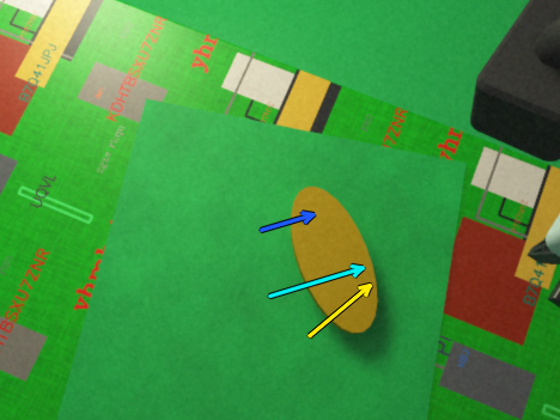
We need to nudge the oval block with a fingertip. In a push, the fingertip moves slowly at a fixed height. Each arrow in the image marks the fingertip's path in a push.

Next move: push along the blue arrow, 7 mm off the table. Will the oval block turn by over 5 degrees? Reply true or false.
true
